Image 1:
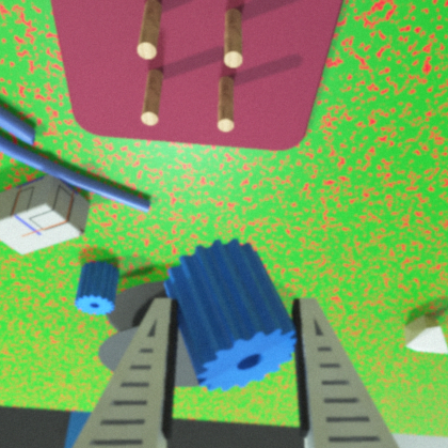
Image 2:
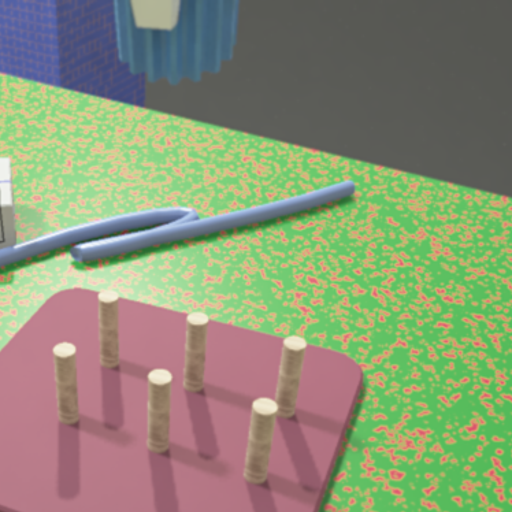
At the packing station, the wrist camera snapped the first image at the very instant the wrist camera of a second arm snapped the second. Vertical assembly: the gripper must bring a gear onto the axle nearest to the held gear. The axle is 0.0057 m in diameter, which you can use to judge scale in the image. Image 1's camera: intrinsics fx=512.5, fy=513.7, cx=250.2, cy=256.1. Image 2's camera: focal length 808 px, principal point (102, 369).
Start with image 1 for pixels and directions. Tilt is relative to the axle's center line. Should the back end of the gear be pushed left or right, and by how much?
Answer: Left, 20°
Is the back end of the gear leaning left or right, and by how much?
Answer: Right, 20°
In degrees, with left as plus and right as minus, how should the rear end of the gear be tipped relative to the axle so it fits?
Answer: +20°
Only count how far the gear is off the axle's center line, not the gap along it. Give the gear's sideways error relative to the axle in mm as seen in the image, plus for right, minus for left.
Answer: -5 mm
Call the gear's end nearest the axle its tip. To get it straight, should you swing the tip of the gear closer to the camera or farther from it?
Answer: closer
